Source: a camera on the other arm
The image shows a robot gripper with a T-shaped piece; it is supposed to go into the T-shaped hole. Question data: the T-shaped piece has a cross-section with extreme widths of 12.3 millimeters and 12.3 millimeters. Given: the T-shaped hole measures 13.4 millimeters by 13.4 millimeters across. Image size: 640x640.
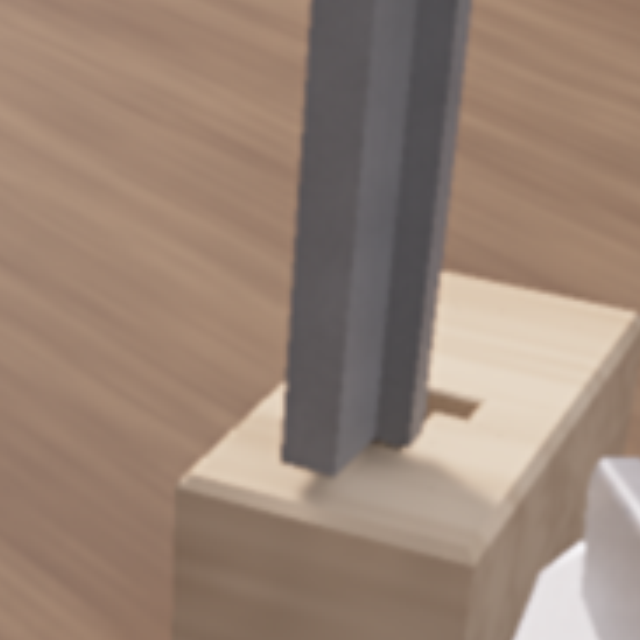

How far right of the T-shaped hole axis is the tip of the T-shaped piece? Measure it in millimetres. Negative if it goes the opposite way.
-5.3
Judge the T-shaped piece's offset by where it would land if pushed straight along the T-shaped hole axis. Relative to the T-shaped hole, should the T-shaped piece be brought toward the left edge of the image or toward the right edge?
It should be brought toward the right edge.
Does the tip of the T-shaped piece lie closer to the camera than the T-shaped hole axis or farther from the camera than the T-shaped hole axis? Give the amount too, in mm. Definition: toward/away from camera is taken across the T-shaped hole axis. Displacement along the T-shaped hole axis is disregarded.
Closer, 10.8 mm
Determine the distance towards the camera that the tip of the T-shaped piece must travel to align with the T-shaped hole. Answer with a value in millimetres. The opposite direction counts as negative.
-10.8
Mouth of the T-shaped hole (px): x=394, y=412
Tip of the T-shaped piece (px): x=335, y=446
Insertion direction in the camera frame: [-0.05, 0.84, 0.55]
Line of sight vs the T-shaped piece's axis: 63 deg
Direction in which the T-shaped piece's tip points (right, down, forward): [-0.06, 0.84, 0.53]
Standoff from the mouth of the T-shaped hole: 1.5 mm
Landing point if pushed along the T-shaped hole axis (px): x=334, y=460
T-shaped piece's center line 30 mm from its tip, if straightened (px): x=359, y=122
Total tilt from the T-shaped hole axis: 1 deg
